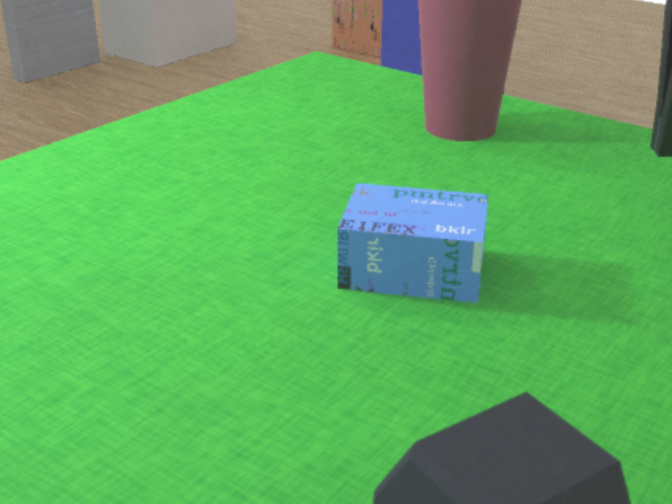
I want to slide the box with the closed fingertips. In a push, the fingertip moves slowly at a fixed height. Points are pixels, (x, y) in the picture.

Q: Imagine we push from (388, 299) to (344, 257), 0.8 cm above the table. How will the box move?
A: It slides, and turns clockwise by about 35° (seen from above).
